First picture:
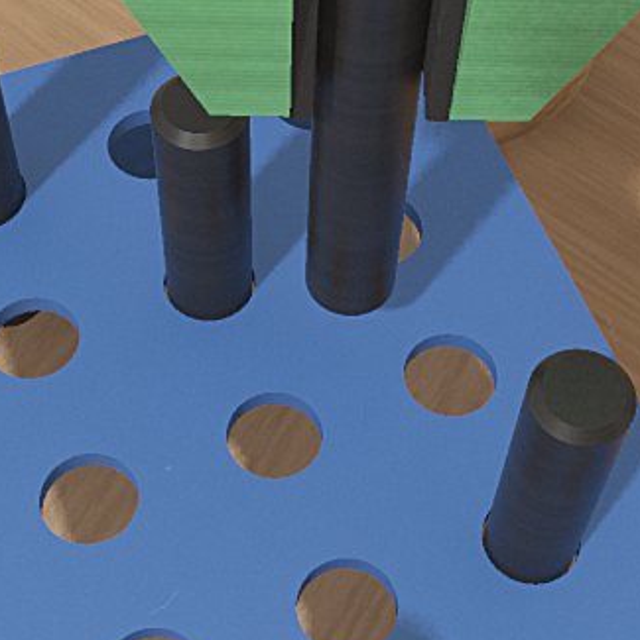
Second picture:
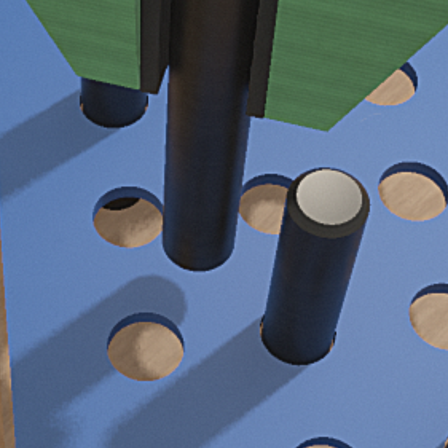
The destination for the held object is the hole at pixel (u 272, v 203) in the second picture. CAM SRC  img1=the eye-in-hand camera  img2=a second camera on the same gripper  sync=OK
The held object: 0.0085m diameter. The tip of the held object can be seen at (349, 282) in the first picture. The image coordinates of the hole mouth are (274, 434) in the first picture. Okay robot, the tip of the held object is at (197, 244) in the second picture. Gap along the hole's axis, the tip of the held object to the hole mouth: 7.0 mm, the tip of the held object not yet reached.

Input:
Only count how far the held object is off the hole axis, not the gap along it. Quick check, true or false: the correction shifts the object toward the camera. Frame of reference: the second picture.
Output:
False

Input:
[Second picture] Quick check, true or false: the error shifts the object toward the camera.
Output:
True

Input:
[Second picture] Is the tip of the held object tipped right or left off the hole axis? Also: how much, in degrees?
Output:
0 degrees

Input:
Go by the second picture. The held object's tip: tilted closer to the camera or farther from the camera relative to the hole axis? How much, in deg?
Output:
0 degrees

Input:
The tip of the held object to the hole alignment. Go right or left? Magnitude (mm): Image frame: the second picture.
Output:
right, 8.3 mm

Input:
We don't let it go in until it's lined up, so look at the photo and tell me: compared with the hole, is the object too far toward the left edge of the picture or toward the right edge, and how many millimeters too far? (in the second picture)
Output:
Toward the left edge, 8.3 mm
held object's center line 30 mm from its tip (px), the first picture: (366, 83)
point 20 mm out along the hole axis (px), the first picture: (275, 328)
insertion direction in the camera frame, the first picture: [-0.04, 0.52, 0.86]
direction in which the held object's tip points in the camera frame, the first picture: [-0.04, 0.52, 0.86]
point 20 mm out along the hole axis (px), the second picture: (289, 106)
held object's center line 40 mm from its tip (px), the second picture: (217, 14)
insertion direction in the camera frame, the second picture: [-0.04, 0.52, 0.86]
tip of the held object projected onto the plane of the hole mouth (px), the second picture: (195, 274)
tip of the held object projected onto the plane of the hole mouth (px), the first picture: (346, 320)
